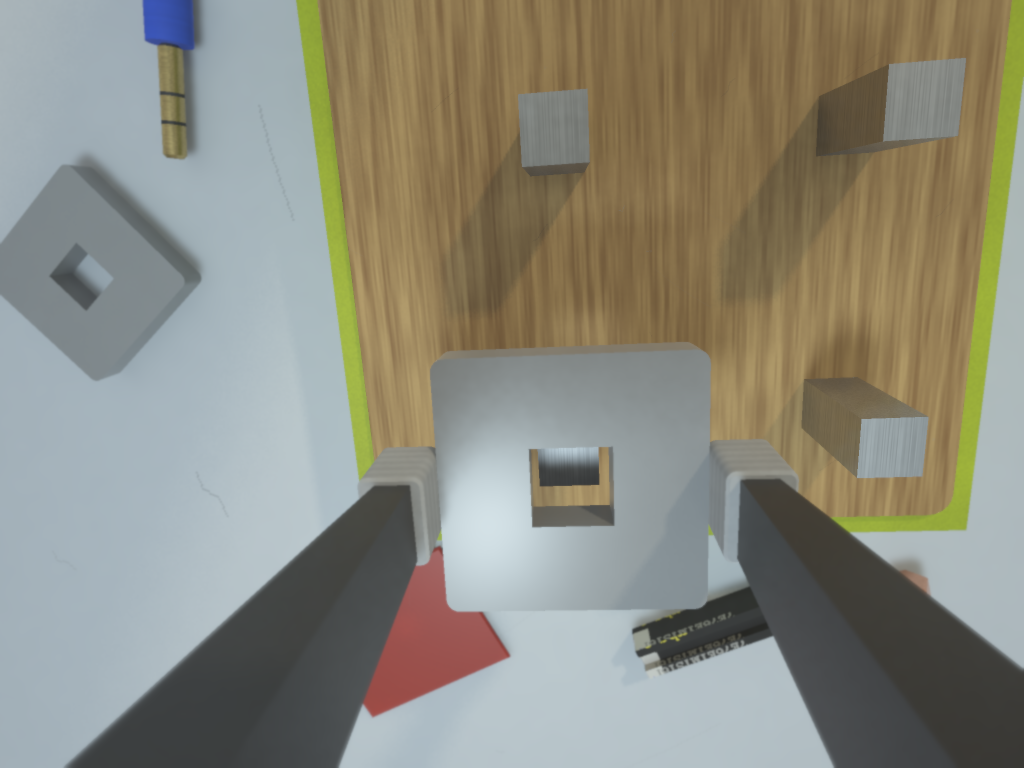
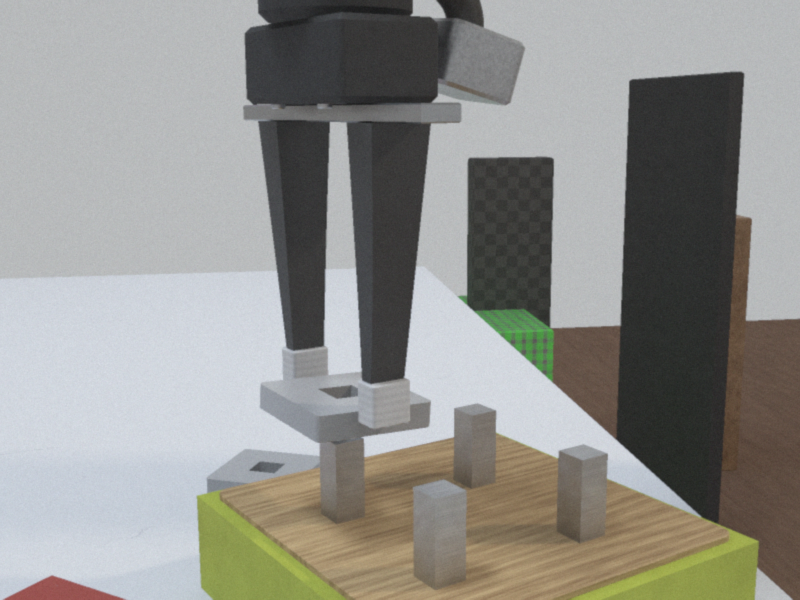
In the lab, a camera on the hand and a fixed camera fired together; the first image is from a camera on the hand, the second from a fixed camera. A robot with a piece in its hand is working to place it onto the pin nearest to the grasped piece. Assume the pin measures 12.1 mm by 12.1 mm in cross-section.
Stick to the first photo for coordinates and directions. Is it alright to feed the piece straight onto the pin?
No. Tilt the piece's tail end 3 degrees further from the camera, pivoting on its leading end. Then slide it straight on.
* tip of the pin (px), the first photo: [568, 457]
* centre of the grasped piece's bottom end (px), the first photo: [570, 469]
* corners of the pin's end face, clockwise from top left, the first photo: [536, 430], [597, 428], [599, 485], [539, 486]
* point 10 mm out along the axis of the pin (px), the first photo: [568, 477]
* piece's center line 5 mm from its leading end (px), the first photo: [571, 478]
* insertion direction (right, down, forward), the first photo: [0.08, -0.26, 0.96]
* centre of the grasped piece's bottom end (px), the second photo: [343, 417]
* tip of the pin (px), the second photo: [341, 437]
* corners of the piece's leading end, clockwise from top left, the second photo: [257, 407], [365, 394], [432, 427], [317, 444]
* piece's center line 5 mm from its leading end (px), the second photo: [343, 403]
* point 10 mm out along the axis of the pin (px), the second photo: [341, 411]
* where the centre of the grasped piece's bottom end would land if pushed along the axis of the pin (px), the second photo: [343, 437]
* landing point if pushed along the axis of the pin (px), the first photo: [569, 454]
